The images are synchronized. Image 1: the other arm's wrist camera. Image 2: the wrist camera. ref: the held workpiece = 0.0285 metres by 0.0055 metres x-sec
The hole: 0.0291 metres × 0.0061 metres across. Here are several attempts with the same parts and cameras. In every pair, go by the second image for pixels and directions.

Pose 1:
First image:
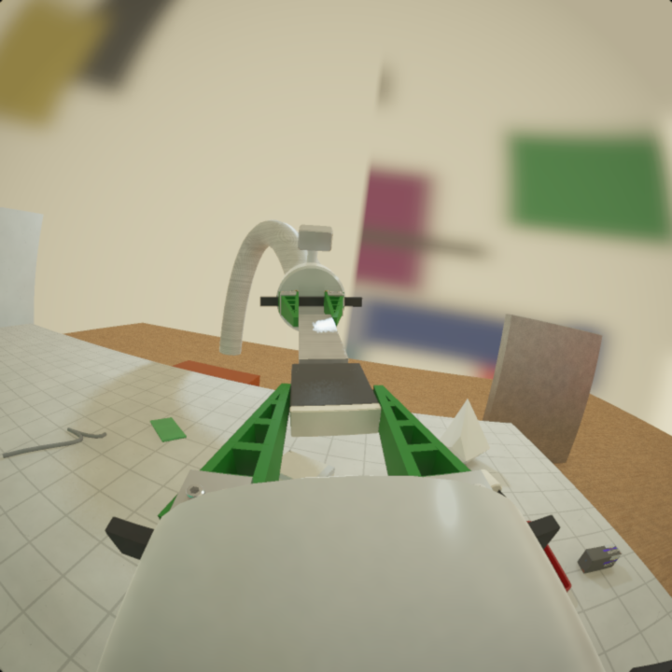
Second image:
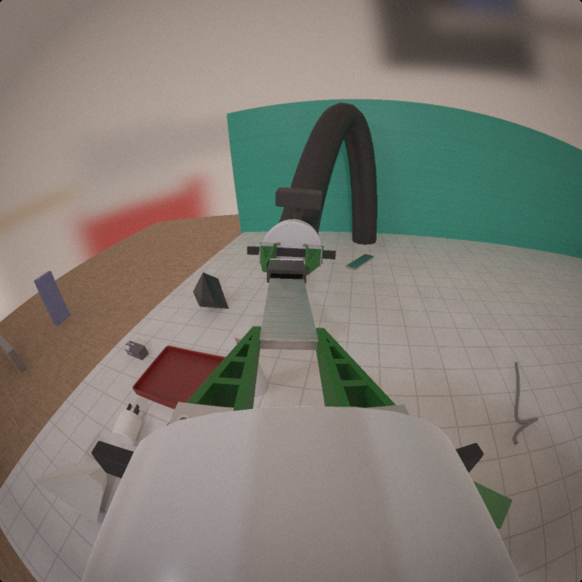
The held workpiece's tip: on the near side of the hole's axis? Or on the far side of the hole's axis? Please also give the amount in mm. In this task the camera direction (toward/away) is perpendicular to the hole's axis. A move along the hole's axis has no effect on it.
0.0 mm

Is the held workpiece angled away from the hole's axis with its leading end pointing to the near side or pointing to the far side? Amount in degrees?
0°

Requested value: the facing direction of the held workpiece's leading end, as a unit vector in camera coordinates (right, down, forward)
[-0.03, -0.34, 0.94]

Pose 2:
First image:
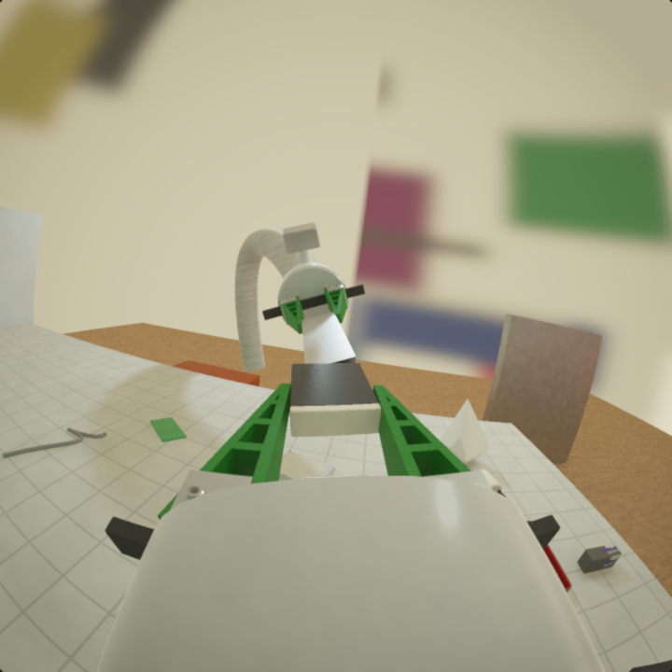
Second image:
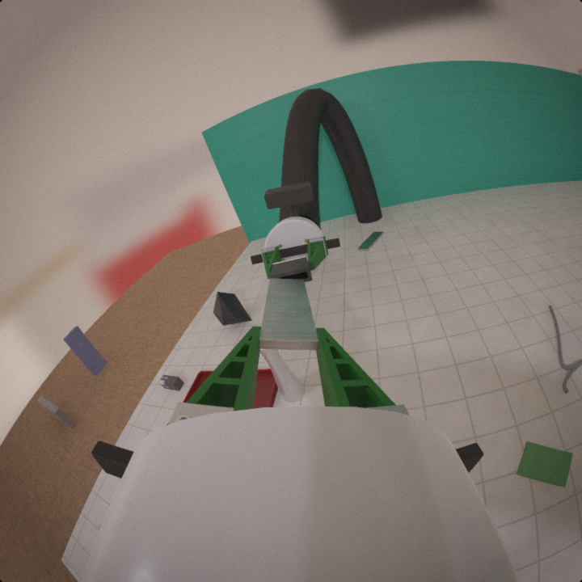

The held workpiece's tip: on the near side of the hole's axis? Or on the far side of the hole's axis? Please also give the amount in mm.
0.5 mm to the far side

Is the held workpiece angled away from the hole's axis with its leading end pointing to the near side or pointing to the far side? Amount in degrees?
0°

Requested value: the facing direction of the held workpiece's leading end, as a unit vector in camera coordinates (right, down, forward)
[-0.03, -0.34, 0.94]
